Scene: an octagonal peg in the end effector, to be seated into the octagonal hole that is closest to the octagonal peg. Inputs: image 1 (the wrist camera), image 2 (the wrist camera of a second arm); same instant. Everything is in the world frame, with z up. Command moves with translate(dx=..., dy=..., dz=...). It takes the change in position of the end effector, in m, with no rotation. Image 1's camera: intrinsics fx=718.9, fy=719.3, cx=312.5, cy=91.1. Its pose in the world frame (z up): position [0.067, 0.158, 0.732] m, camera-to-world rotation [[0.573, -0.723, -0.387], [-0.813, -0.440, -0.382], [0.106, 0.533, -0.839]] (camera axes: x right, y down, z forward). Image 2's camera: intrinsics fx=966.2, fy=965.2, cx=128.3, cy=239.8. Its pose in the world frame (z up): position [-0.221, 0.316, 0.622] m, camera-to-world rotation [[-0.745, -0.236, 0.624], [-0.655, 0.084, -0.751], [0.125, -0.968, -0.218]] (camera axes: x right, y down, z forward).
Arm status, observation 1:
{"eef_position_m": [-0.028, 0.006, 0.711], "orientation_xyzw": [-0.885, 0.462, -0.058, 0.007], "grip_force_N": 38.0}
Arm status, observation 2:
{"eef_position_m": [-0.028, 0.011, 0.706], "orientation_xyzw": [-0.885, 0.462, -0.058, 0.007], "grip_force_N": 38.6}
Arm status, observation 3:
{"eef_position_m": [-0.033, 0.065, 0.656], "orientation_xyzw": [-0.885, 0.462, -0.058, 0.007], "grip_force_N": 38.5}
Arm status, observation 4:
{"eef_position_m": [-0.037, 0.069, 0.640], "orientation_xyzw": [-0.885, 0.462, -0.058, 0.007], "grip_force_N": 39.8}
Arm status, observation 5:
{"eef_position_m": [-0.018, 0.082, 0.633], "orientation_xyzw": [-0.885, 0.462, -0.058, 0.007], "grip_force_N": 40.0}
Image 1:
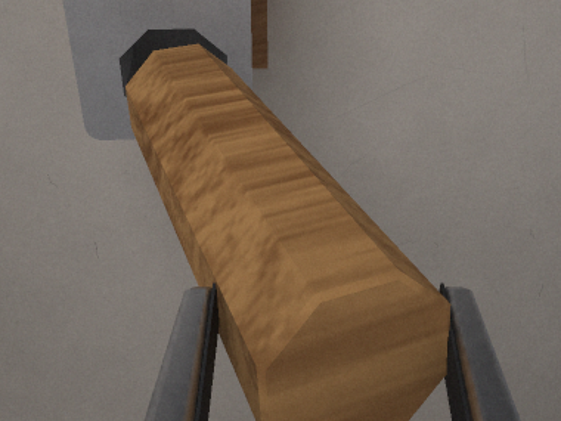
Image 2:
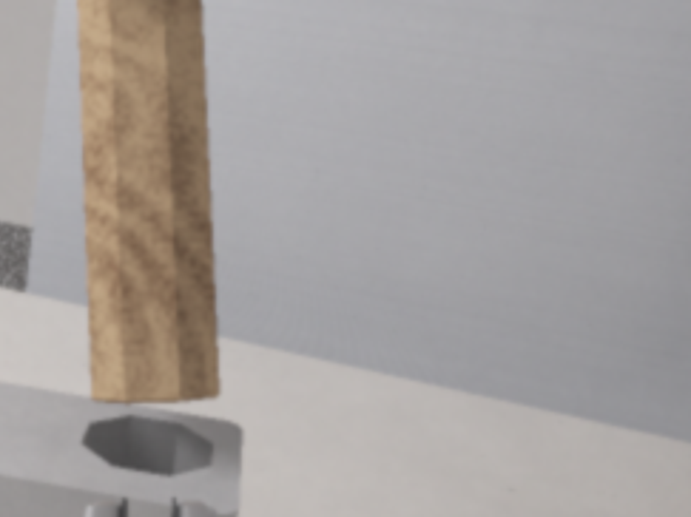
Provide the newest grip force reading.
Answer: 40.0 N

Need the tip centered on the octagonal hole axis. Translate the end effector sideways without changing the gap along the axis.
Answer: translate(dx=-0.001, dy=0.003, dz=0.000)
